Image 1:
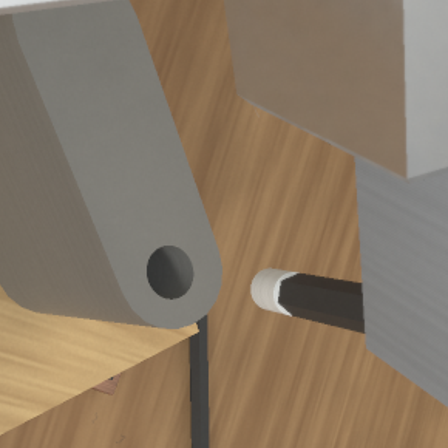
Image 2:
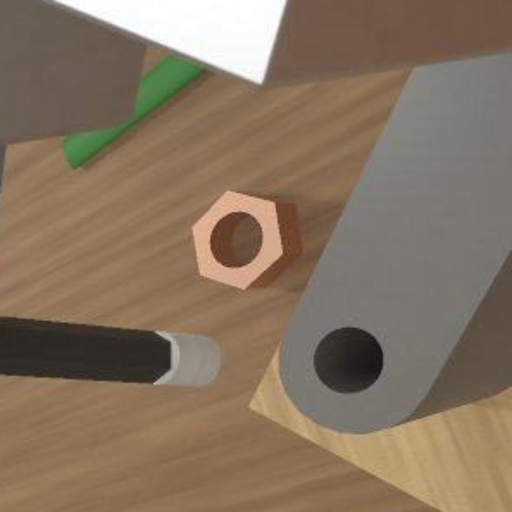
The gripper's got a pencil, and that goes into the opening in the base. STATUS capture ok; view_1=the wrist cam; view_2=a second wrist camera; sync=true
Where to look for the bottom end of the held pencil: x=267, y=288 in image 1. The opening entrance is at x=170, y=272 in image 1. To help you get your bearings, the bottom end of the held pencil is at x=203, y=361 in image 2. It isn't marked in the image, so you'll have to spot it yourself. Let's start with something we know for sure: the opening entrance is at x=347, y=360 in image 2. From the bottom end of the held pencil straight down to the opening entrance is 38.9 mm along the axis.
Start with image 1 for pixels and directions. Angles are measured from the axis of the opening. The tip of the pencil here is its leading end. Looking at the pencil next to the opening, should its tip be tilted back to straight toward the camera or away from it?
Its tip should be tilted back toward the camera.

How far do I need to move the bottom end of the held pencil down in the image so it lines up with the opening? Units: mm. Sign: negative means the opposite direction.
-2.0

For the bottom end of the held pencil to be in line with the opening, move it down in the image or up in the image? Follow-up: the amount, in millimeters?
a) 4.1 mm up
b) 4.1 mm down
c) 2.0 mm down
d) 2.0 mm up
d

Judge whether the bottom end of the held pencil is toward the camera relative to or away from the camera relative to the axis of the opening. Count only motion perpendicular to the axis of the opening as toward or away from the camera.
Toward

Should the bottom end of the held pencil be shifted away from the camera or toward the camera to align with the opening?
Away

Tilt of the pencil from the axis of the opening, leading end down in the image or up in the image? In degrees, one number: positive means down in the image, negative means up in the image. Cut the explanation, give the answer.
-3.4

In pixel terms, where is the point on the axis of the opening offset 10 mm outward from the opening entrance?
x=198, y=274

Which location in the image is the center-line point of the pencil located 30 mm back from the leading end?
x=355, y=306

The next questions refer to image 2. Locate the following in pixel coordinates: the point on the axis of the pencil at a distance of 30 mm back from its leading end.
x=51, y=349

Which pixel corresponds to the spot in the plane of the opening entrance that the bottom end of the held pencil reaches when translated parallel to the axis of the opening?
x=318, y=344

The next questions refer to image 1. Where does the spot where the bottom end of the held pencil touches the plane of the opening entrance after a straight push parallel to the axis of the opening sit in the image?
x=148, y=280

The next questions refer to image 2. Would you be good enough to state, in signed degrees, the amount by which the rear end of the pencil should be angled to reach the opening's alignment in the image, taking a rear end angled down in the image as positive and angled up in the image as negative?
+8.8°

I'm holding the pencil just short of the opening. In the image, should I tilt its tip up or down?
Up
